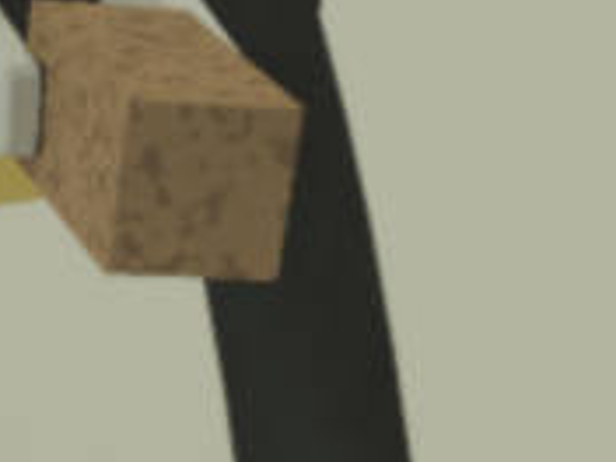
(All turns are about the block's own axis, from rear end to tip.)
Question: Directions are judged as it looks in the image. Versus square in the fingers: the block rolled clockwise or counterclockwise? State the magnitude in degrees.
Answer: 3.7 deg clockwise
